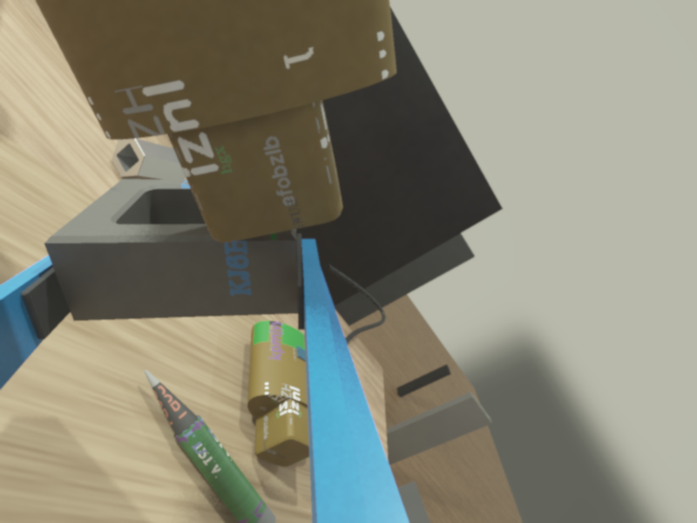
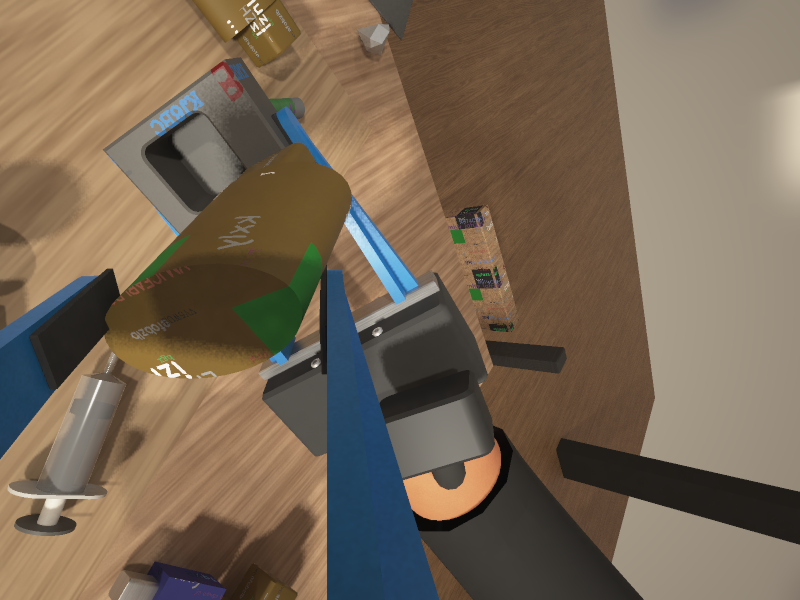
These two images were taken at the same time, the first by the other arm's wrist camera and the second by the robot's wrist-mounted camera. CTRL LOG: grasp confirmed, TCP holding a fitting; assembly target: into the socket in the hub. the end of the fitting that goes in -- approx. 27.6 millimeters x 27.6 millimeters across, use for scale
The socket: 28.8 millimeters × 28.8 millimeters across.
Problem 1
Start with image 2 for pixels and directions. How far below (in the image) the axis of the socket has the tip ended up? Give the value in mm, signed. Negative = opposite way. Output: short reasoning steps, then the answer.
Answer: Tip at (294, 187), socket at (196, 165)
Gap along the axis ≈ 8.4 mm
Pushed straight in, it lands at (297, 181)
Its miss has a component of 16.9 px toward the bottom of the picture
Scale that way ≈ 2.69 px/mm
Offset = 16.9 / 2.69 = 6.3 mm
Answer: 6.3
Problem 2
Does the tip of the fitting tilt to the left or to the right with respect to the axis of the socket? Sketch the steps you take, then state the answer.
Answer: Tip at (294, 187)
50 mm back along its center line: (240, 265)
If it were straight, that would be at (268, 241)
The difference has a component of 33.2 px to the left
At about 3.68 px/mm, that's 33.2 / 3.68 = 9.0 mm
Its rear end leans asin(9.0 / 50) = 10° that way, so its tip points to the right
Answer: right
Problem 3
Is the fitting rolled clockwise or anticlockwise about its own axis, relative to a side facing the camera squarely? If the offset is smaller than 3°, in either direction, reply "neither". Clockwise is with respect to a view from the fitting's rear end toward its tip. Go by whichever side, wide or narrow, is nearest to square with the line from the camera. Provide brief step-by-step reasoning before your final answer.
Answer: Across its tip, its midline runs from (272, 156) to (314, 216)
Square to the camera, that would run from (263, 165) to (323, 209)
So it's rolled about 24° clockwise
Answer: clockwise
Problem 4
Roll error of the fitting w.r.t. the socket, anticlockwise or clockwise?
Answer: clockwise
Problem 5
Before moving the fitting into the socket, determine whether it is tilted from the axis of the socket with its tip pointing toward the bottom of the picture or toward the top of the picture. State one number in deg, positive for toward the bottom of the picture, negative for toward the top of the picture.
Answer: -9
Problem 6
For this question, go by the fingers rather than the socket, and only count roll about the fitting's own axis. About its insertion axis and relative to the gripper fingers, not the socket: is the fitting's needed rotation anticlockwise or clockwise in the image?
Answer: clockwise
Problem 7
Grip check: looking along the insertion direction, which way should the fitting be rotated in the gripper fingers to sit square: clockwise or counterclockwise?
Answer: Clockwise
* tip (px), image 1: (281, 205)
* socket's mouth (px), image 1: (183, 202)
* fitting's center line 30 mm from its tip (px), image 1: (238, 60)
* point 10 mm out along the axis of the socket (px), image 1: (177, 167)
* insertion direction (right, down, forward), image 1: [-0.04, 0.87, 0.49]
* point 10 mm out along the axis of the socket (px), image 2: (187, 172)
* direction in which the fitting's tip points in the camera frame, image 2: [0.13, -0.63, 0.77]
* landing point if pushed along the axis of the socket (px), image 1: (282, 238)
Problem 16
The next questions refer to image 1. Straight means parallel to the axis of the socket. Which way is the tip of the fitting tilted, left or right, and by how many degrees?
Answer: Right, 14 degrees
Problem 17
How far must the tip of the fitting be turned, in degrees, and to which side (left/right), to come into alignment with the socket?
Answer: 14 degrees, left
